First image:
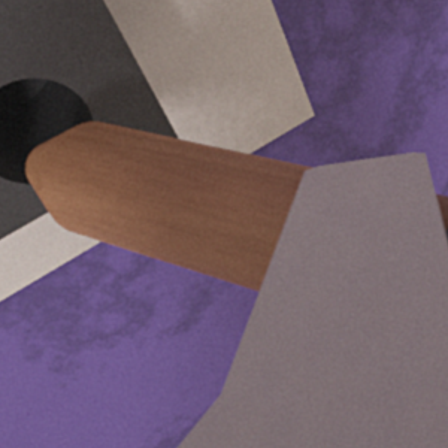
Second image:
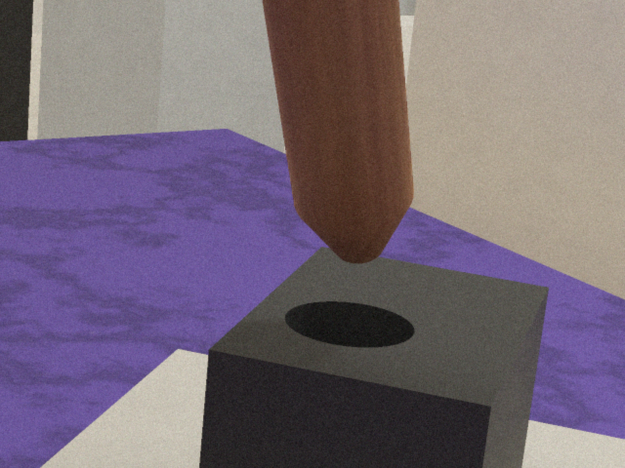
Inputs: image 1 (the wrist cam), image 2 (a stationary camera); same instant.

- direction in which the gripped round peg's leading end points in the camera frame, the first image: [-0.86, -0.21, 0.47]
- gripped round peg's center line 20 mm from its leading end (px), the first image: (131, 188)
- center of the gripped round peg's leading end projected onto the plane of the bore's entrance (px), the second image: (351, 322)
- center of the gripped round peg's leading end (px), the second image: (359, 246)
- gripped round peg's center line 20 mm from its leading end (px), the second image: (348, 149)
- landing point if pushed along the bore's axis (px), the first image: (30, 135)

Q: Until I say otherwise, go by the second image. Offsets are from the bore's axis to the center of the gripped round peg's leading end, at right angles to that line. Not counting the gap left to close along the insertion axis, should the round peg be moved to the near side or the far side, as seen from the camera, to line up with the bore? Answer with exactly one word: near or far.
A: near

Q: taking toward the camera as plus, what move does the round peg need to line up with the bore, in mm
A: +0.8 mm
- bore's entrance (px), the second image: (349, 323)
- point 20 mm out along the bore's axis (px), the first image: (60, 183)
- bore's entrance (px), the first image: (35, 133)

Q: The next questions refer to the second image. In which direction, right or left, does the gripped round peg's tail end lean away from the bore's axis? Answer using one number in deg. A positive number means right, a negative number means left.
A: -9
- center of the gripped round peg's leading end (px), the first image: (46, 166)

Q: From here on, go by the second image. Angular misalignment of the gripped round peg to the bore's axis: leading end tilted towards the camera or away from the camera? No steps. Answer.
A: away

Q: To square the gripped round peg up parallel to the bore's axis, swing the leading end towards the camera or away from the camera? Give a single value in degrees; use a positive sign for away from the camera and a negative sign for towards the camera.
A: -28

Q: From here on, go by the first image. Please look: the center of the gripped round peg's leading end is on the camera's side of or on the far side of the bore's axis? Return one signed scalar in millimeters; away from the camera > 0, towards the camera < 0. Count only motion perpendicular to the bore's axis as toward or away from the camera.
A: 0.1
